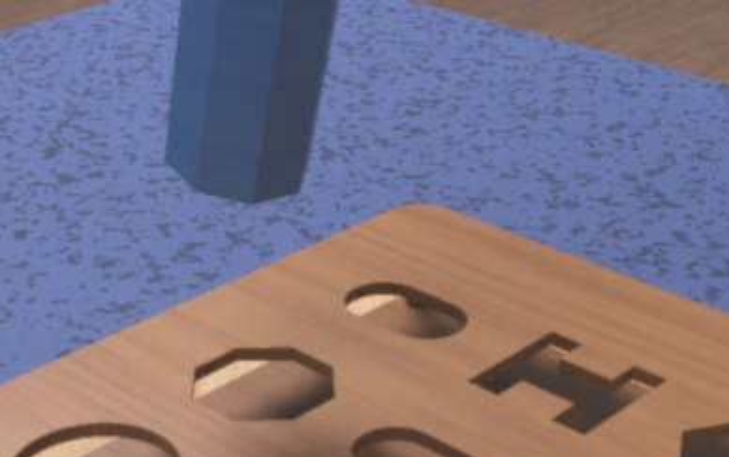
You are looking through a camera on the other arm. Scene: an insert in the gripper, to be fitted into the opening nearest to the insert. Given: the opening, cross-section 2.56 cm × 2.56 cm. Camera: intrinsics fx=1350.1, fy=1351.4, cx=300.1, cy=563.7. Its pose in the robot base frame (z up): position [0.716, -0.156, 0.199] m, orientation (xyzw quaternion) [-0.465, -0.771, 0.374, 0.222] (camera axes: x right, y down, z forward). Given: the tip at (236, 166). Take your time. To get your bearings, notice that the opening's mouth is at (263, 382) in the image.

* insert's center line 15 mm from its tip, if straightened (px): (233, 74)
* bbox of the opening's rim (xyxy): [191, 347, 334, 420]
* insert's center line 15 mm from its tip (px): (249, 80)
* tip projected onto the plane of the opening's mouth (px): (244, 372)
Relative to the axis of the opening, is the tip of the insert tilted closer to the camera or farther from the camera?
farther
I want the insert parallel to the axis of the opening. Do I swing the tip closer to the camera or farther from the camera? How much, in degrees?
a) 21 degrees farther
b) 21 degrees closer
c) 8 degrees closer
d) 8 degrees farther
c
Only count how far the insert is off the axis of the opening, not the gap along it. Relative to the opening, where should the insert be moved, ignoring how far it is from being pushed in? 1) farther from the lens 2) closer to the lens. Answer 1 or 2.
2
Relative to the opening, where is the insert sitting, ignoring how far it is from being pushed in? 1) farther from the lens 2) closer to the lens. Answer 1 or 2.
1
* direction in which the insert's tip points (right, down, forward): [-0.16, 0.68, 0.71]
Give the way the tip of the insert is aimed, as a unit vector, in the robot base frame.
[-0.04, -0.21, -0.98]
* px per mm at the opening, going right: 5.5
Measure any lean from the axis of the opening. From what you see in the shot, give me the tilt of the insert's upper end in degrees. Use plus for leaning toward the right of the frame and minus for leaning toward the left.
9°
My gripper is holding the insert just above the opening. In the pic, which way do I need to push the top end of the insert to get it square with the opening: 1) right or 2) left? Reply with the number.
2
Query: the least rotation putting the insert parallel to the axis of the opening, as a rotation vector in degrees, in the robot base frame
[12, -2, 0]
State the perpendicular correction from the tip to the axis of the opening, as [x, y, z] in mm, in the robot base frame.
[1.5, 4.8, 0.0]
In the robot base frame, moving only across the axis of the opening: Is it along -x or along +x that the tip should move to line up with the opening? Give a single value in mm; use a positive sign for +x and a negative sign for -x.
+1.5
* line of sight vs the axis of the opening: 59 degrees
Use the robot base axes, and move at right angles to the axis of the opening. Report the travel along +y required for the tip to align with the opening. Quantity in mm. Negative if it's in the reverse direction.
+4.8
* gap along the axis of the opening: 38.9 mm
